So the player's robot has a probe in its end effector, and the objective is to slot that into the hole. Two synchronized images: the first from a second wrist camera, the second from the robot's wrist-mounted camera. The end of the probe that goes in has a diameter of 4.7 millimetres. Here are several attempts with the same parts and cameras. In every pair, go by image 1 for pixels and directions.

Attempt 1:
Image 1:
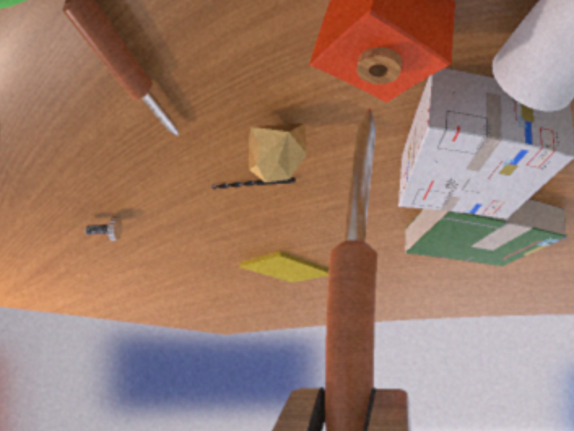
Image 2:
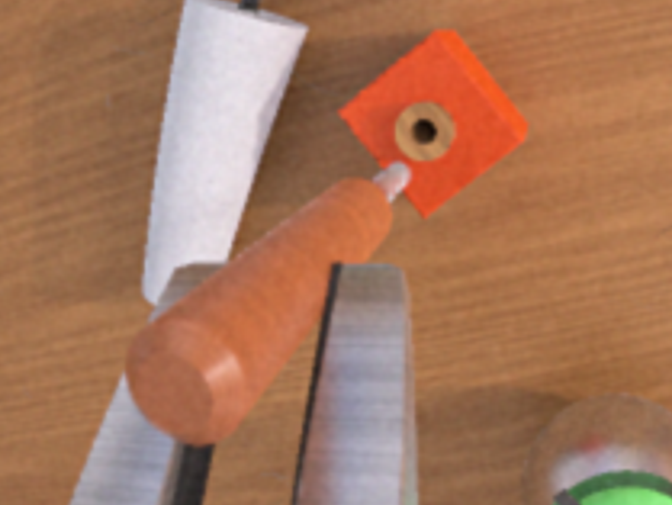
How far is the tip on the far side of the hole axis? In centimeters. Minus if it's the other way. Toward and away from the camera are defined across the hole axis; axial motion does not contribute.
-0.5
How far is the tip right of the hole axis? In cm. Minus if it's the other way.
-0.1
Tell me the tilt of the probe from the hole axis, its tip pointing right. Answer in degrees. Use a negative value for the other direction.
0
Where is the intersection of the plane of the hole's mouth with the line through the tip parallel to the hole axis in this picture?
[377, 59]

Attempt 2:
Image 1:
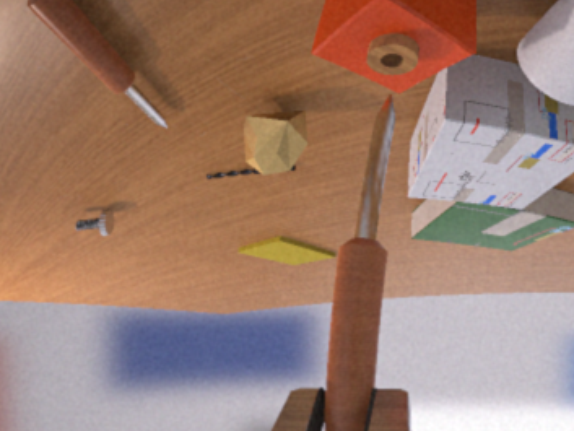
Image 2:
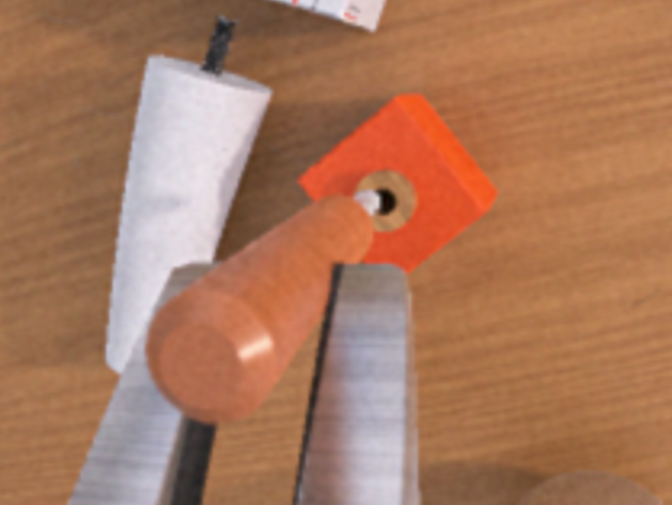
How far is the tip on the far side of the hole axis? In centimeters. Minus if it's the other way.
0.2
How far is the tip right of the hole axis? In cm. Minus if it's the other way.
0.1
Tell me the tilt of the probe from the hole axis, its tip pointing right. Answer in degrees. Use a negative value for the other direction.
5
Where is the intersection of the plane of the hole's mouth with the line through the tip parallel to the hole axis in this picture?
[394, 65]

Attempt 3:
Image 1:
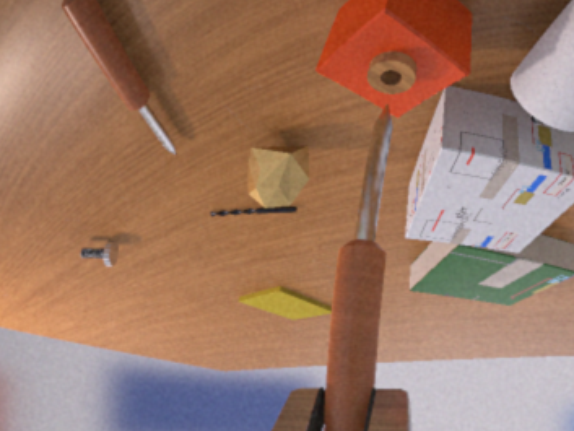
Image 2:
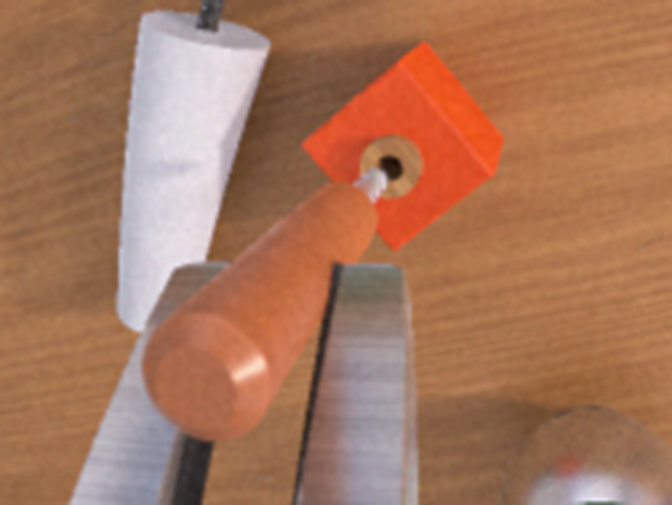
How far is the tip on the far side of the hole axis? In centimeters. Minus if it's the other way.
0.1
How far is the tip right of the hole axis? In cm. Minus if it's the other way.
0.0
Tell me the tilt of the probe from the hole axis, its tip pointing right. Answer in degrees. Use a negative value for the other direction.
2
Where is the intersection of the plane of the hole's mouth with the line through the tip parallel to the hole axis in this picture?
[391, 81]

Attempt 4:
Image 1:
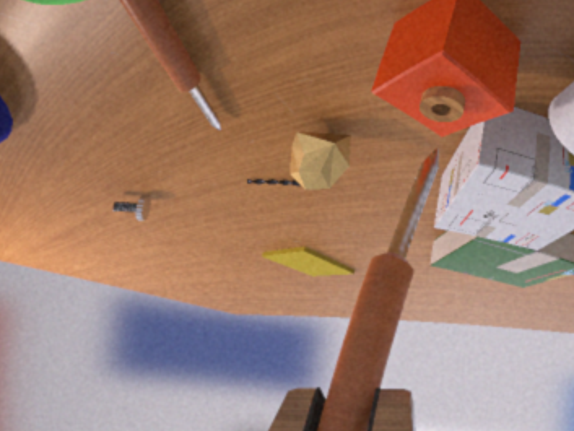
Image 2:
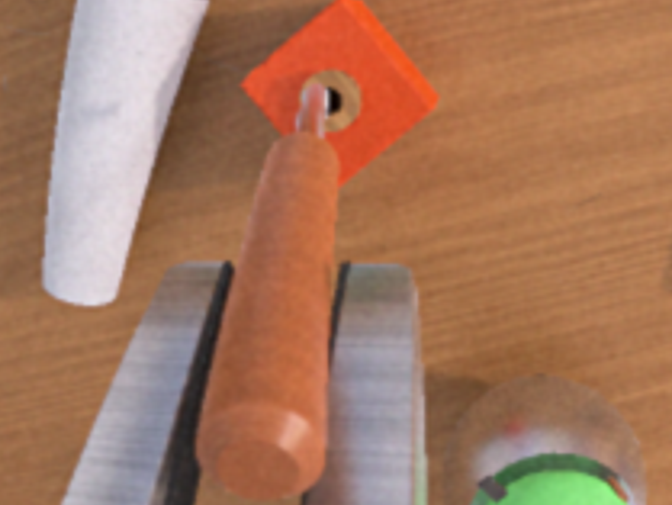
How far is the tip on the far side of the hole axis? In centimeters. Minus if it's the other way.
0.4
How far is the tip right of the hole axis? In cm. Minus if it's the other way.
0.1
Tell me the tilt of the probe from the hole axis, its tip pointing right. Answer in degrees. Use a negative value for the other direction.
8
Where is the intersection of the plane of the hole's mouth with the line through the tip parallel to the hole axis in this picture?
[442, 118]
